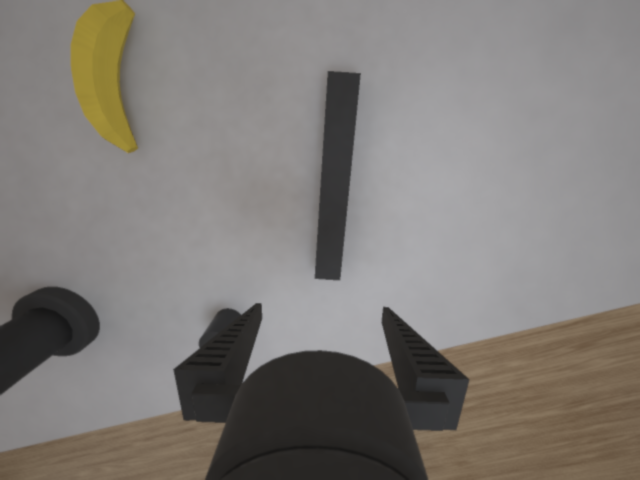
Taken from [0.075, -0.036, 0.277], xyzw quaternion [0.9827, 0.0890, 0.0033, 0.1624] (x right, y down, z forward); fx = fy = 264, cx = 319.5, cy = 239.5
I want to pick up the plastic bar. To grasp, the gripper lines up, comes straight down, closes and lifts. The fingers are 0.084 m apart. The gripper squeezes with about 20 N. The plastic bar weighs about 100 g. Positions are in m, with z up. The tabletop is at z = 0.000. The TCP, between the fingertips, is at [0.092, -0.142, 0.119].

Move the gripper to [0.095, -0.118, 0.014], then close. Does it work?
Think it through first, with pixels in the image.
Open fingertips: [290, 234] and [370, 236]
Their height above the table: 0.014 m
Way in: clear.
The fingers overlap it by 0.007 m from their tips.
Width at the pads: 0.028 m
Once gripped, the pads press on it head-on.
Weight: about 100 g
Center of mass: [334, 187], 0.049 m horizontally from the middle of where it's gripped
The pads can hold that.
Answer: Yes

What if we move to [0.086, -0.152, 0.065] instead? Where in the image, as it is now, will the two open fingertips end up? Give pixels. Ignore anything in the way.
[267, 284] and [360, 287]

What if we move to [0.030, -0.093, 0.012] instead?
[231, 200] and [313, 202]

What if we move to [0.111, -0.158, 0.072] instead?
[293, 299] and [387, 302]

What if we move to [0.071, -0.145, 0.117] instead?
[232, 307] and [351, 311]
